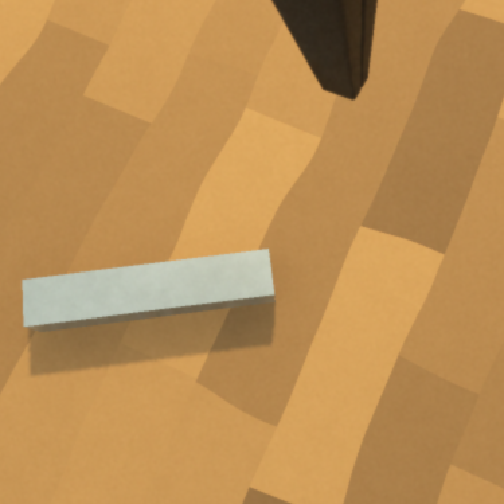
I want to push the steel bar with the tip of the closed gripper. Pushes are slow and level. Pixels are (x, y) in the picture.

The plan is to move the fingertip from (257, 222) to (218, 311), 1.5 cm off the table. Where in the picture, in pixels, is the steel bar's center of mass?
(153, 291)

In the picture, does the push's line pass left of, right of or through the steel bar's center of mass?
Right of it

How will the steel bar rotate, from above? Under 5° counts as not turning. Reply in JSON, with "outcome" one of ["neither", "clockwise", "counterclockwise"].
{"outcome": "clockwise"}
